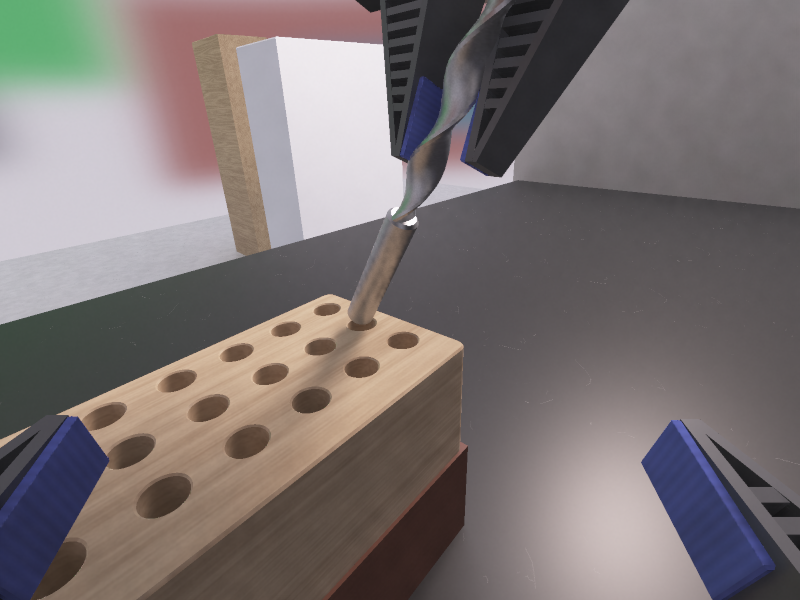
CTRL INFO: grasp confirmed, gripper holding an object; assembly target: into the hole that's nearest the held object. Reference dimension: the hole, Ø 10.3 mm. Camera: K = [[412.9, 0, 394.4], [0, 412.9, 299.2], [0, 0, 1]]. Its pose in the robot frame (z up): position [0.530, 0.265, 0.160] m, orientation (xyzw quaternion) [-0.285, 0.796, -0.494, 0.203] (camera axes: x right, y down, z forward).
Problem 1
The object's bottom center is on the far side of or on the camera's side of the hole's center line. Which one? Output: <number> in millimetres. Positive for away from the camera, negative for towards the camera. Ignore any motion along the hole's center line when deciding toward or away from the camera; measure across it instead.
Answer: -1
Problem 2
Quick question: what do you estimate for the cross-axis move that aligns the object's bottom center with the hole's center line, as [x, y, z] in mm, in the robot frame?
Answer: [0.1, -0.7, 0.0]
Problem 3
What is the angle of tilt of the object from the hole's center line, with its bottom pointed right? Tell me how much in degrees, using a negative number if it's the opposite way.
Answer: -18
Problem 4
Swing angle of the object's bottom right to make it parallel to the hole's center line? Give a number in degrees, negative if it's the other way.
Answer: 18
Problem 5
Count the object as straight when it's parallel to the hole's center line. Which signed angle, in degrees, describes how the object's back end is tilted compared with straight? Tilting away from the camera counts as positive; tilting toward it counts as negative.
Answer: -27°
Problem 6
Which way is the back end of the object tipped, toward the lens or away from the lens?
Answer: Toward the lens
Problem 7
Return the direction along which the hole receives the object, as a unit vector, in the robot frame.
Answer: [0.00, 0.00, -1.00]
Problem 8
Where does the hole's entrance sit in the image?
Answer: [361, 323]
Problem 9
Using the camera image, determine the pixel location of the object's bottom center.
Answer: [359, 315]
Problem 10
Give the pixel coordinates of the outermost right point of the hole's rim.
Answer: [375, 322]
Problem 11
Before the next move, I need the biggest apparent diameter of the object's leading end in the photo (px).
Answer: 21 px
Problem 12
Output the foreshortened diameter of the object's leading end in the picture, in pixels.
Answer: 16 px
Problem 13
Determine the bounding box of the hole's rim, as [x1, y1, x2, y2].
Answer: [347, 316, 375, 330]
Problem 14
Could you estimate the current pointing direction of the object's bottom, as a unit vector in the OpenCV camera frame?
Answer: [-0.32, 0.61, 0.72]
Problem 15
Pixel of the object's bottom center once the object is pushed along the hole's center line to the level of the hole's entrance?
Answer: [360, 324]
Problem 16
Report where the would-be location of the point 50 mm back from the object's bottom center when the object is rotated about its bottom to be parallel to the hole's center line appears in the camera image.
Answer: [346, 170]
